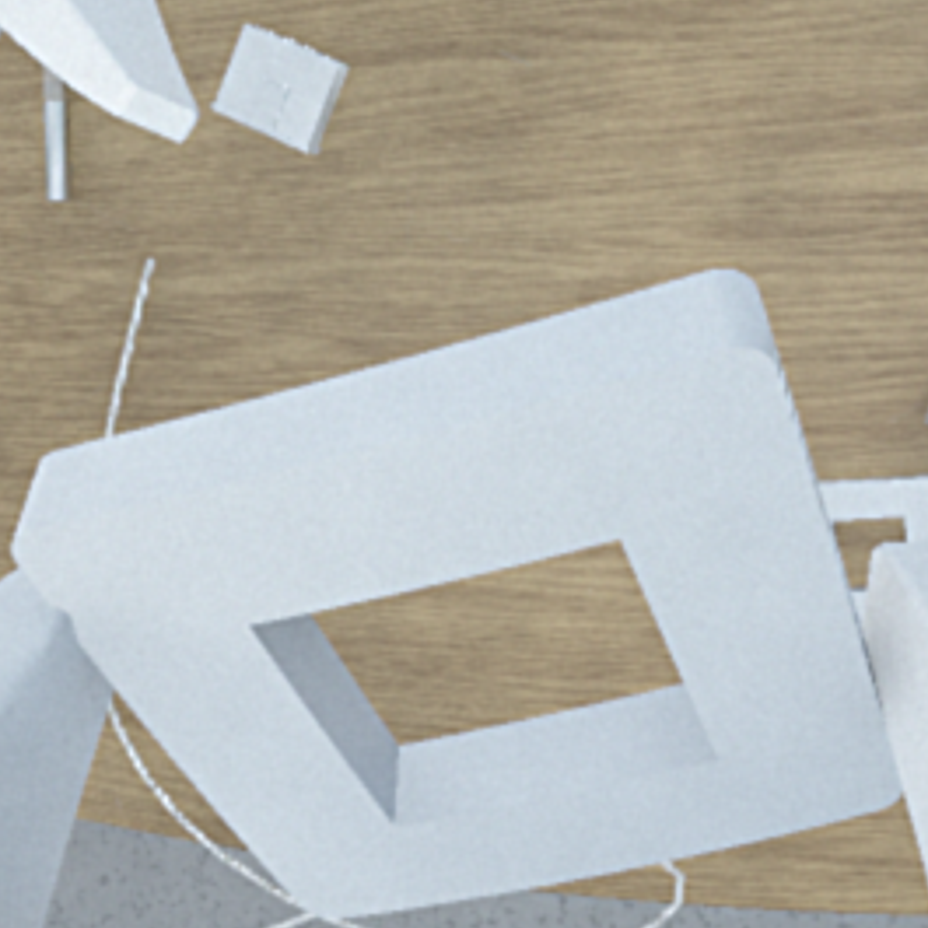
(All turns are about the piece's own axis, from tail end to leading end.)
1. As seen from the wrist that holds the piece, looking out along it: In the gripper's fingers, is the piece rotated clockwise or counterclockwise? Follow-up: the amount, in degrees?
Counterclockwise, 20°
